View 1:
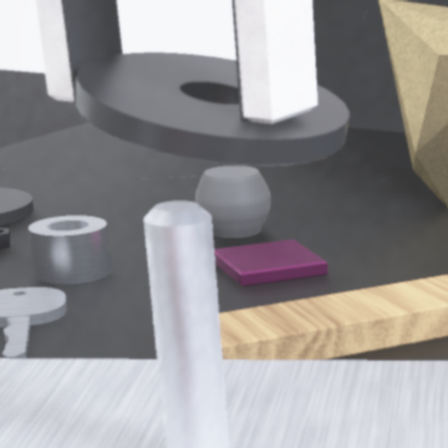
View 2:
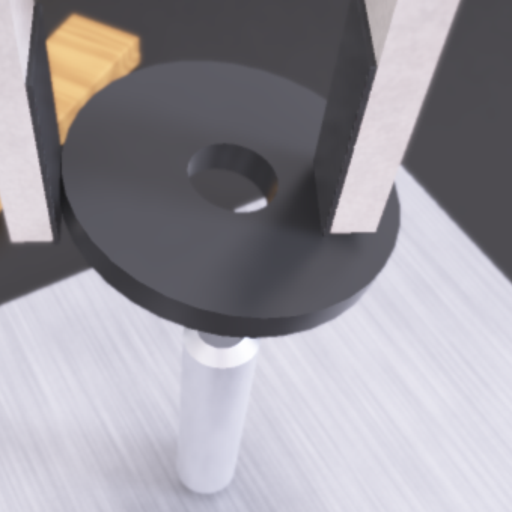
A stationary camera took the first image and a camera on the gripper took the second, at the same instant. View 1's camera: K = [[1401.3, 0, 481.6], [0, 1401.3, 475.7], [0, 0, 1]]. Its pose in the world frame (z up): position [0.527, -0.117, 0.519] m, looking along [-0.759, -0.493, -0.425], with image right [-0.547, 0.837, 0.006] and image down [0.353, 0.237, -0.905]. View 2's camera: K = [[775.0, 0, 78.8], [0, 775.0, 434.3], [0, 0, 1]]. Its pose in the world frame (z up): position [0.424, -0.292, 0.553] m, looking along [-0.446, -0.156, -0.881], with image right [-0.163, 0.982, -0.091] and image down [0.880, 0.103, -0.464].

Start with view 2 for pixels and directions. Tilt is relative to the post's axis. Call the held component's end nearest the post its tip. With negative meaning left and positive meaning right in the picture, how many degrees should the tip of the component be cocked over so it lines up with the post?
11°
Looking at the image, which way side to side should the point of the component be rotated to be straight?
Right
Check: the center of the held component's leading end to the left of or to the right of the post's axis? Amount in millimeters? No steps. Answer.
left, 1.8 mm
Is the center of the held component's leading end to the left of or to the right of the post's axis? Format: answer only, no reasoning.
left
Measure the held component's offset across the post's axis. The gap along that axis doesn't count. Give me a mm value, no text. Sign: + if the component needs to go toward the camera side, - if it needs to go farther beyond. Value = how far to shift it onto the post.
12.4
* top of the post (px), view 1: x=176, y=206
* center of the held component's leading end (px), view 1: x=213, y=118
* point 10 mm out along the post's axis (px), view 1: x=171, y=148
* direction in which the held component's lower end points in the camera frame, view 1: [-0.19, 0.85, 0.49]
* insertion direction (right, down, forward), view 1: [-0.01, 0.91, 0.43]
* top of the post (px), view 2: x=222, y=327
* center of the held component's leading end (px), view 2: x=223, y=201
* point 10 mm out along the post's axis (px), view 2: x=227, y=284
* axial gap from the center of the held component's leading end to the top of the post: 12.8 mm
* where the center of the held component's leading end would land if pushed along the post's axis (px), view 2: x=217, y=261
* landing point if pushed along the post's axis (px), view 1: x=218, y=190
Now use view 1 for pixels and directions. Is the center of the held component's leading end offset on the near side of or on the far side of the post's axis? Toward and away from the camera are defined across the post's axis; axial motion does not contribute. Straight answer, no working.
far side
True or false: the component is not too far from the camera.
False
